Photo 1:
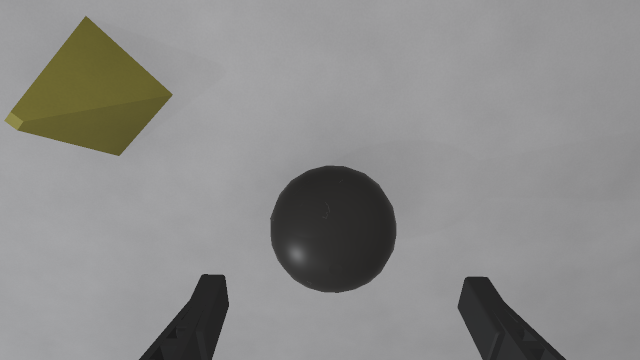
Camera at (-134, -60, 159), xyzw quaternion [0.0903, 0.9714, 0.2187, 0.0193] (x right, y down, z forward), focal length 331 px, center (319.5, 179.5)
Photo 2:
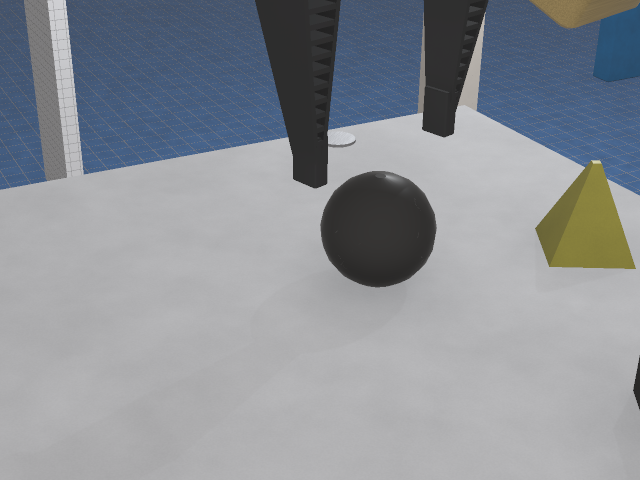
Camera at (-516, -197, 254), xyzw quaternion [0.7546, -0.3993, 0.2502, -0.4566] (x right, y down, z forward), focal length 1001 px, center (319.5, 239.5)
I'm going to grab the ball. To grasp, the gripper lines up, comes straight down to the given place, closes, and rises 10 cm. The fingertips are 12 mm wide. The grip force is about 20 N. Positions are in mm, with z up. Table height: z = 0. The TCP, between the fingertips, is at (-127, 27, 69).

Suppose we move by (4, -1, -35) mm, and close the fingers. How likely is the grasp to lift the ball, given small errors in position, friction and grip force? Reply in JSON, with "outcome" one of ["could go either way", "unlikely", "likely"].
{"outcome": "likely"}

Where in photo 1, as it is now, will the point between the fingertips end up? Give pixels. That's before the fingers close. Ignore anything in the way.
(328, 233)
